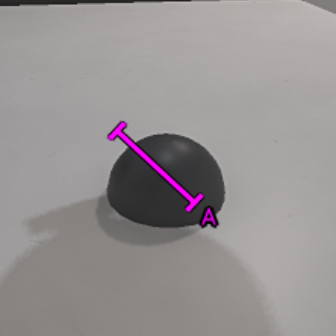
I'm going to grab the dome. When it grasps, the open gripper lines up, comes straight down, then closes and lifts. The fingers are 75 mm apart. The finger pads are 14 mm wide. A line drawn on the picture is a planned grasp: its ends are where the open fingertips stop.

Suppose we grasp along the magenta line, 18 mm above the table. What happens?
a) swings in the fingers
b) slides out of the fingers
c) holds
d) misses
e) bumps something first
b
